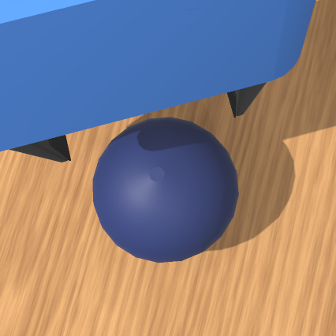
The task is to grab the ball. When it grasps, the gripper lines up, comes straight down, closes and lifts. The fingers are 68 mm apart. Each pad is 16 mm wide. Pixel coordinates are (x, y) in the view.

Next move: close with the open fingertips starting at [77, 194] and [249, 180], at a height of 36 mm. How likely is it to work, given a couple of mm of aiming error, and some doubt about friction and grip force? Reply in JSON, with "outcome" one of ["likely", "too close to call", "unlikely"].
{"outcome": "likely"}
